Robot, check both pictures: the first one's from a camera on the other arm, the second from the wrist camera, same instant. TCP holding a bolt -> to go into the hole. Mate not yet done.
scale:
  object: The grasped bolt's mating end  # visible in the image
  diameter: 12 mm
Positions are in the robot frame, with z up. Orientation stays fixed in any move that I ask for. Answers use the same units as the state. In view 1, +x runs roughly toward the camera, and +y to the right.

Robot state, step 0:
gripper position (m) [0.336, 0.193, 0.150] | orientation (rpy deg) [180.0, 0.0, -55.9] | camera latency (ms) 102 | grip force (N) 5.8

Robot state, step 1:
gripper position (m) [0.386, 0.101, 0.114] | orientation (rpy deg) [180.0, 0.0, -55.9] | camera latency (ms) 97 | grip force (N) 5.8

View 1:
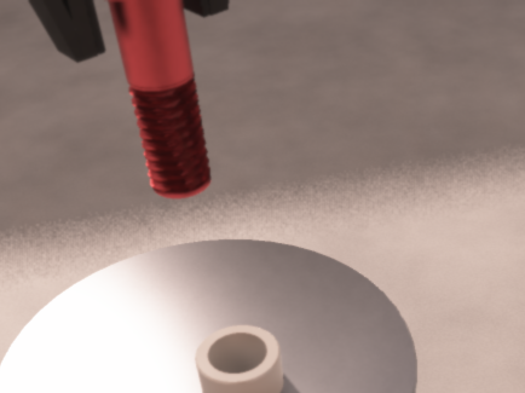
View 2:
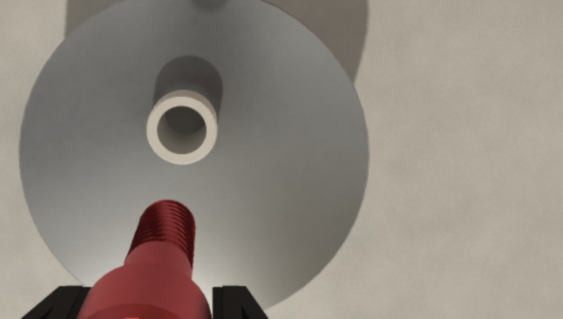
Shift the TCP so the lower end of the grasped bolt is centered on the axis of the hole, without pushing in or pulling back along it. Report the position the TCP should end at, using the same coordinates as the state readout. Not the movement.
[0.396, 0.107, 0.114]
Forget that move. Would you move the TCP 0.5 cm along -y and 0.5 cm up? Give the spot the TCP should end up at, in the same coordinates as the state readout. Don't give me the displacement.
[0.386, 0.096, 0.119]
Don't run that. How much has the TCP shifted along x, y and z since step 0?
[0.050, -0.092, -0.036]
